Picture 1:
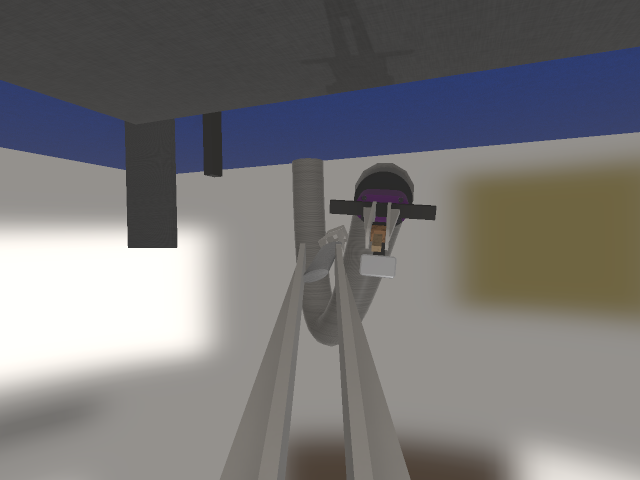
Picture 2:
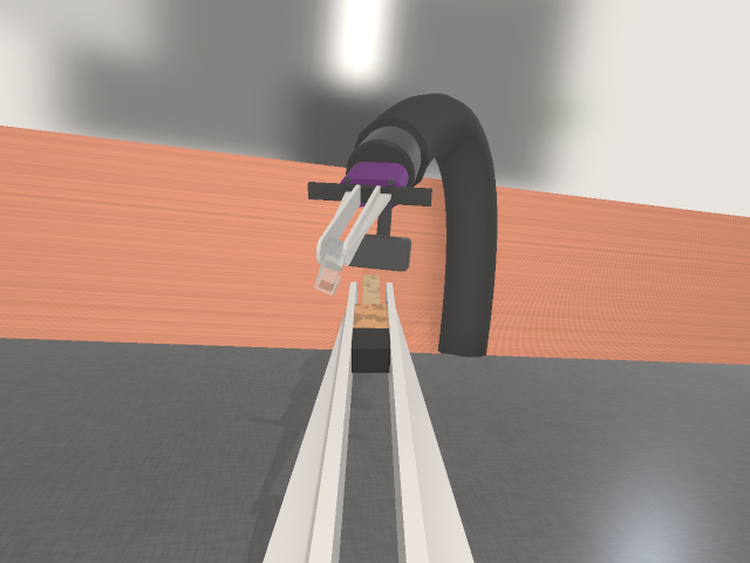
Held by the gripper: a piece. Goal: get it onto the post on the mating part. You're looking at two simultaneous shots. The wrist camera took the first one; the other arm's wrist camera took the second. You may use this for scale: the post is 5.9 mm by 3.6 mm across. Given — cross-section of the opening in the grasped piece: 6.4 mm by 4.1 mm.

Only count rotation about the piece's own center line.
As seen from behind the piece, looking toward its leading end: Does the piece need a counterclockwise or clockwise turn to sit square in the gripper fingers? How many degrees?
24.2 degrees clockwise
